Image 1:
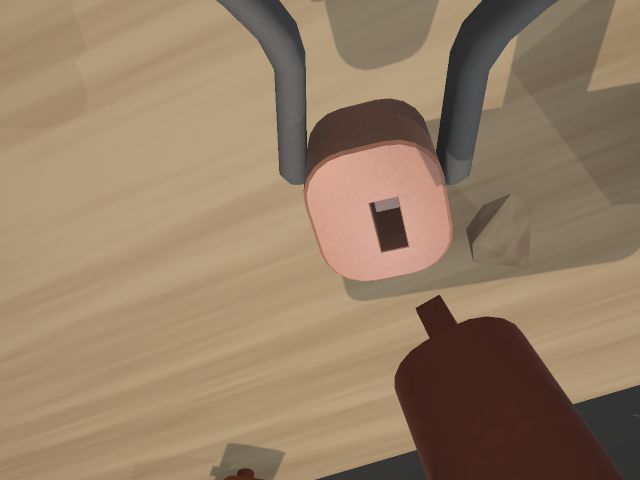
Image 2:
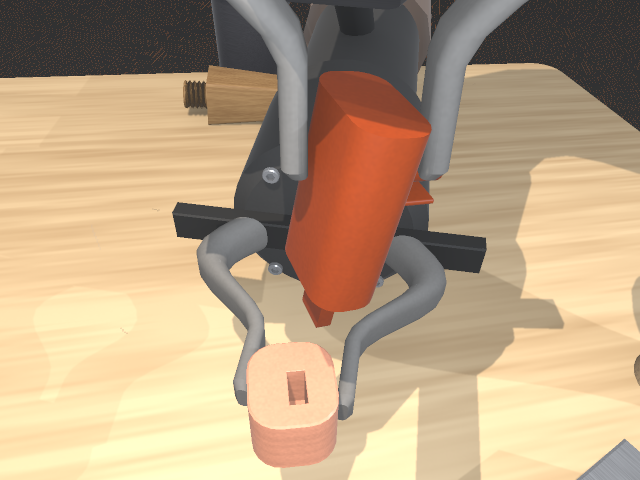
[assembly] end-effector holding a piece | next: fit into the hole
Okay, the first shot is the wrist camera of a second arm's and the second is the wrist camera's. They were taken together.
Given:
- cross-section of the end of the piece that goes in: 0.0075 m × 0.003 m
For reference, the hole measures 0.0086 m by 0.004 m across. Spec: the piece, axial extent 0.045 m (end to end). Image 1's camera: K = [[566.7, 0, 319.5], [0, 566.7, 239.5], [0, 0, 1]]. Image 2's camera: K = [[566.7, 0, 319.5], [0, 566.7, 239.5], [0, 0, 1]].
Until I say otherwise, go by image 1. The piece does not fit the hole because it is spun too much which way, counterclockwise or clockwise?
counterclockwise
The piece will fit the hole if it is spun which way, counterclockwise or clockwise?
clockwise
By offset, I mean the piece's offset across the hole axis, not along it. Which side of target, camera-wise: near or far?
Near.
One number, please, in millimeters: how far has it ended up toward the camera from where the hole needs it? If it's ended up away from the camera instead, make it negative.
+0.9 mm
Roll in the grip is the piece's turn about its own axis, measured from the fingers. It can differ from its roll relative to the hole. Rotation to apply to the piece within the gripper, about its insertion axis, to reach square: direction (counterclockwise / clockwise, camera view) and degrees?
clockwise, 22°
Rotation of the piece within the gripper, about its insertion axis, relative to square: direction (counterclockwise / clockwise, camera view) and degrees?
counterclockwise, 22°
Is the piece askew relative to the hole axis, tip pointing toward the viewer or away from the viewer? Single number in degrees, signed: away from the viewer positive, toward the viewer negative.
0
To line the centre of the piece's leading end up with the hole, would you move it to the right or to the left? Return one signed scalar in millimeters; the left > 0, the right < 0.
3.9
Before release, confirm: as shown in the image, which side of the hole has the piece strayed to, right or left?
Right
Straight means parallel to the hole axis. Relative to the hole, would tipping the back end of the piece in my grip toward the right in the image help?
No
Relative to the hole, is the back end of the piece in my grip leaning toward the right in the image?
Yes
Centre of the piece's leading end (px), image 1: (440, 322)
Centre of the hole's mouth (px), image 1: (389, 225)
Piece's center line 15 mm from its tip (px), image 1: (498, 431)
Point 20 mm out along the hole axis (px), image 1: (404, 319)
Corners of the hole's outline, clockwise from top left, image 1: (369, 203), (397, 197), (408, 246), (381, 252)
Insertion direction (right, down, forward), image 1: [0.02, -0.56, 0.83]
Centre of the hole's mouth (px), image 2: (297, 386)
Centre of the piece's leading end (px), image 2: (315, 313)
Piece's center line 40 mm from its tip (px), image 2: (365, 131)
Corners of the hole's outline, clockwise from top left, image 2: (286, 371), (304, 370), (308, 403), (289, 404)
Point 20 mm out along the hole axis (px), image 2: (295, 325)
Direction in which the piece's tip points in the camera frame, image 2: [-0.19, 0.76, 0.62]
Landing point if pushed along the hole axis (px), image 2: (314, 382)
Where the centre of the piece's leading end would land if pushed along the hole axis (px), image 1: (415, 215)
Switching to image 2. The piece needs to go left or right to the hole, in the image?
Left
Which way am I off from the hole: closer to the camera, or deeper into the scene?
Deeper into the scene.
